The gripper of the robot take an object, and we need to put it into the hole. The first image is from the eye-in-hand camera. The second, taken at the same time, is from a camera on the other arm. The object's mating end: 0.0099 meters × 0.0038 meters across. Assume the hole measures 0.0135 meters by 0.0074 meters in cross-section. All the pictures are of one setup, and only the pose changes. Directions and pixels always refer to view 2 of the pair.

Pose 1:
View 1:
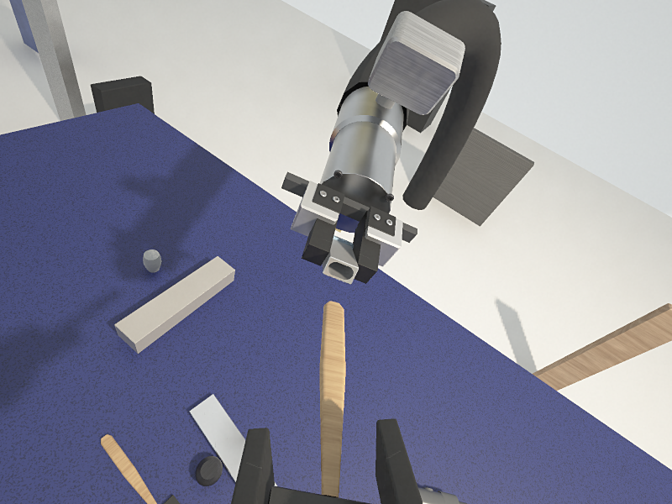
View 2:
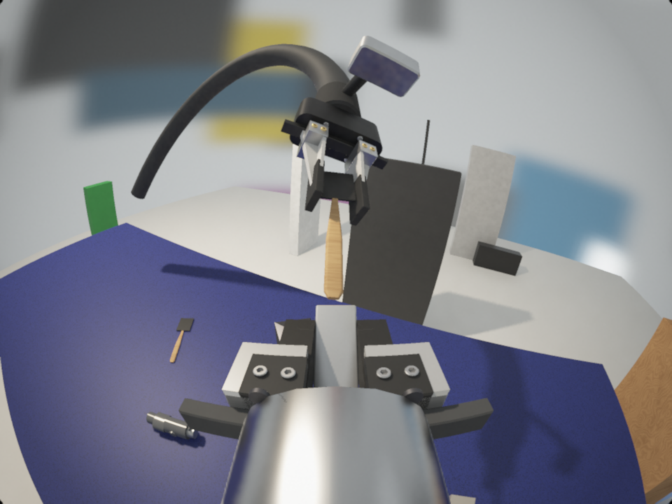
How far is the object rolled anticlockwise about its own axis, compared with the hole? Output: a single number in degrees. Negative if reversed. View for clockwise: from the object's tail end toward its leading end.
+7
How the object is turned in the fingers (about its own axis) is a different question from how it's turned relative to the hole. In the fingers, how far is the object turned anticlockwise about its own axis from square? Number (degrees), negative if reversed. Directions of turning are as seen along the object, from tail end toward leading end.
-18
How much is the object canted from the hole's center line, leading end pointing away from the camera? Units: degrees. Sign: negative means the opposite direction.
-8
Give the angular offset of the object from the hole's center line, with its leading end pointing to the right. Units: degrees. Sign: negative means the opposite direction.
0
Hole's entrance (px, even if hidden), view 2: (335, 309)
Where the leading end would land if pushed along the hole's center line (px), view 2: (333, 321)
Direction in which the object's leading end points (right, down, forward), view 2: [-0.01, 0.71, -0.70]

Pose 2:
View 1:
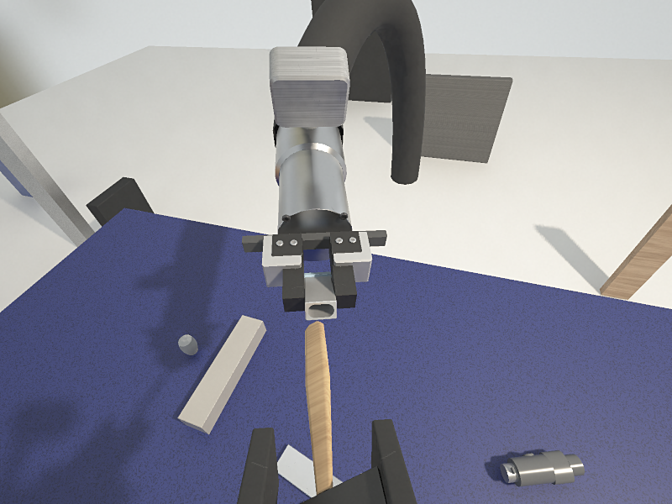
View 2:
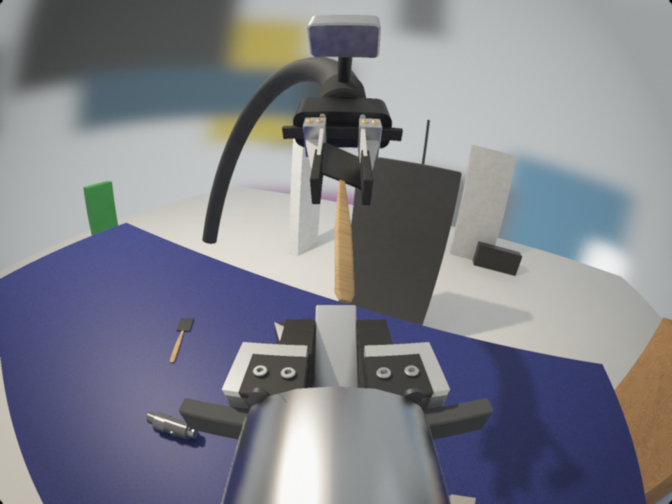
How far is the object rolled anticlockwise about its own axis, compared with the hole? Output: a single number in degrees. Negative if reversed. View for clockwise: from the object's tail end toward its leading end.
+26
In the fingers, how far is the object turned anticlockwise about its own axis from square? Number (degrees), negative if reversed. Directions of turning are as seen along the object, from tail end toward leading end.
+26
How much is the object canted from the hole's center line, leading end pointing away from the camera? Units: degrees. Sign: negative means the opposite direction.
0
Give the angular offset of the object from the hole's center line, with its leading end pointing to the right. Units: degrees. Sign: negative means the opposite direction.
0
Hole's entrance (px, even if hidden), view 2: (335, 309)
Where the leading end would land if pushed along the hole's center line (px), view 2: (344, 313)
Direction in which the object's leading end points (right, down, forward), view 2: [0.00, 0.80, -0.60]

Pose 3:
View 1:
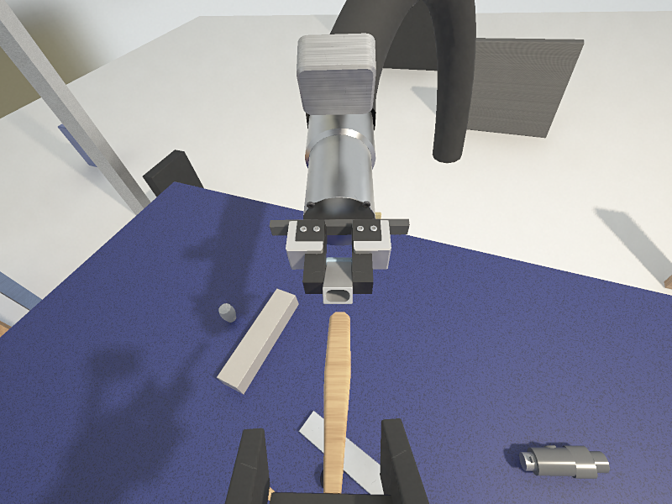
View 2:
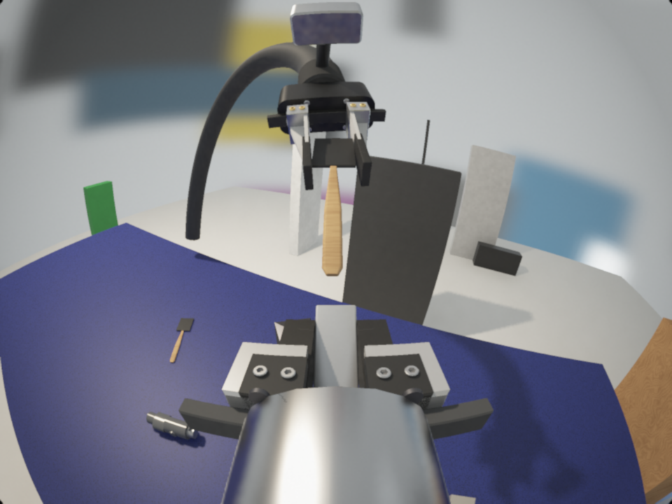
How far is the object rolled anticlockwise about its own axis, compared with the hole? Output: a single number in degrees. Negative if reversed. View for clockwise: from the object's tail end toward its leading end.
0
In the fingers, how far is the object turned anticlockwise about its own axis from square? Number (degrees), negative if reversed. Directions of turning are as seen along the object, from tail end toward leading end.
0
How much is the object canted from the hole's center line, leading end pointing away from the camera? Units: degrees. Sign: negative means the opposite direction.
0
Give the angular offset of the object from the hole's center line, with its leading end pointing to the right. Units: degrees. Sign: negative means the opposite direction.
0
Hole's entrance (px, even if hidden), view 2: (335, 309)
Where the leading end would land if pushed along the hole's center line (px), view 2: (332, 310)
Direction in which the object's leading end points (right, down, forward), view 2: [0.00, 0.80, -0.60]

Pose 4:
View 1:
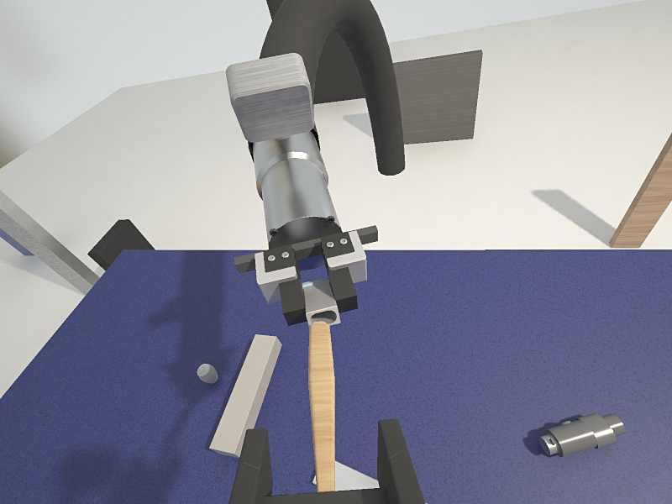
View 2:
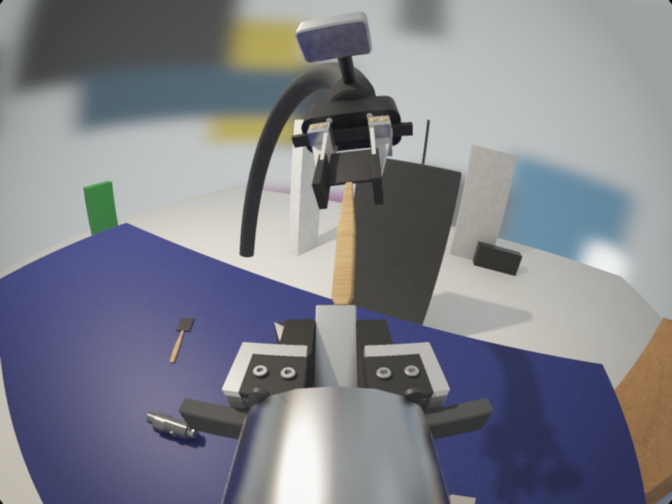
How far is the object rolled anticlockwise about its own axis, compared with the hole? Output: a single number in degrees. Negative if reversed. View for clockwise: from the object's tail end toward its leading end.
-11
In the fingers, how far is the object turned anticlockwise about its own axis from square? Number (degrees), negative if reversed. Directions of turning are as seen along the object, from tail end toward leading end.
-1
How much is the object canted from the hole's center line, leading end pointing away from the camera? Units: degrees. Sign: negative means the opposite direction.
-1
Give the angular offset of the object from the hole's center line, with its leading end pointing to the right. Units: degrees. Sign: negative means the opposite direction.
-4
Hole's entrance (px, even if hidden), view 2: (335, 309)
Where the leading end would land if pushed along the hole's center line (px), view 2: (342, 310)
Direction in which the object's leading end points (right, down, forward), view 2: [-0.07, 0.79, -0.61]

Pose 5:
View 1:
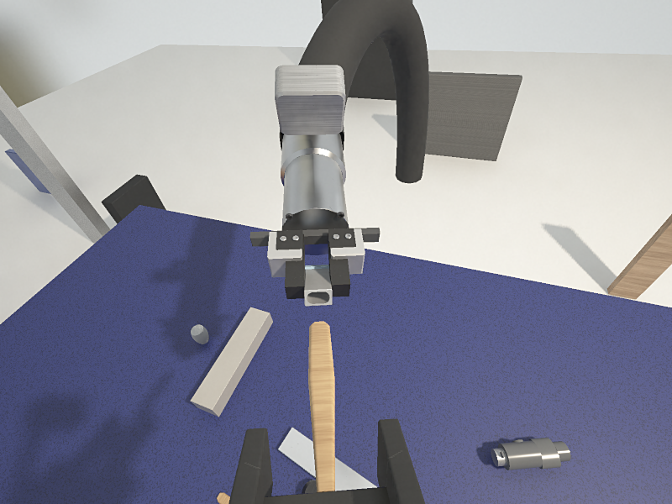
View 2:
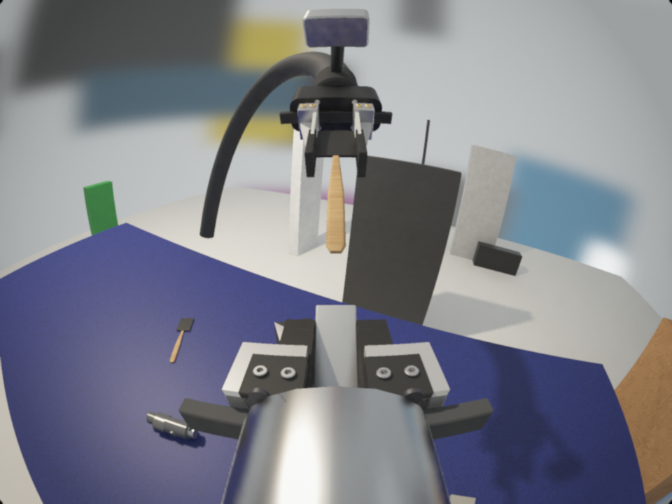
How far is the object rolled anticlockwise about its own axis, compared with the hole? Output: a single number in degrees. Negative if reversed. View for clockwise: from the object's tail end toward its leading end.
0
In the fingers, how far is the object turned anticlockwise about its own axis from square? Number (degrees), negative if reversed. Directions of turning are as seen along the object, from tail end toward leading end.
0
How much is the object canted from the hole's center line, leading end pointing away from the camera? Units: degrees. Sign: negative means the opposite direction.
0
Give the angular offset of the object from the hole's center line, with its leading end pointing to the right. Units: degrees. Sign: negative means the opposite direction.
0
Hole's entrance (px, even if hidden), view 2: (335, 309)
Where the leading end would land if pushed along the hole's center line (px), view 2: (335, 309)
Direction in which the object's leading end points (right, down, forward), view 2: [0.00, 0.80, -0.60]
